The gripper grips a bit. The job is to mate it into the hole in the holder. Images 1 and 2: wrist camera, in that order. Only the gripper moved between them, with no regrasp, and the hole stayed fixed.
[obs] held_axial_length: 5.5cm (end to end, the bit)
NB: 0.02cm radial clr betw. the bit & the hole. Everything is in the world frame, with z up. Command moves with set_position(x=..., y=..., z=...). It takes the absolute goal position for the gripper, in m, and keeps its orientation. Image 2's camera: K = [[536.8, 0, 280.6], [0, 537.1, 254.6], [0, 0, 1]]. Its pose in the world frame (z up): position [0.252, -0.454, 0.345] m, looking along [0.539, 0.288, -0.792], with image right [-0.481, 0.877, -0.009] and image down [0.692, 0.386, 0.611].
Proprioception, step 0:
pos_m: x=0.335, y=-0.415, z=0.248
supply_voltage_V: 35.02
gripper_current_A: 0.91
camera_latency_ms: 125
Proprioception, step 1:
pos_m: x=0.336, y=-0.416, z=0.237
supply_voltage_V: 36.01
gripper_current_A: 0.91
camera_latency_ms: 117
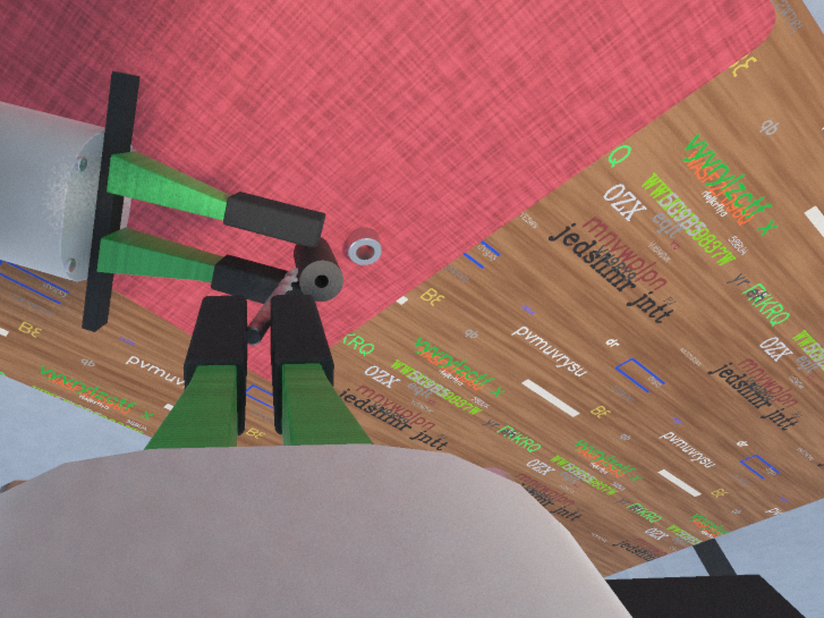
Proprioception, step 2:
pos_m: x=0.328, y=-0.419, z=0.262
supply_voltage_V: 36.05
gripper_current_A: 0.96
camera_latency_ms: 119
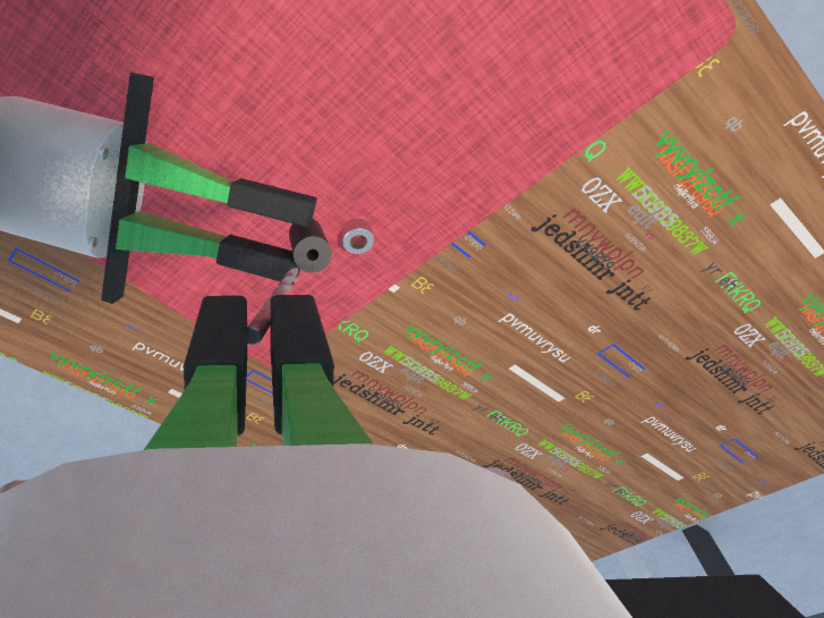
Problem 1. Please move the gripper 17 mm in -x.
set_position(x=0.311, y=-0.419, z=0.262)
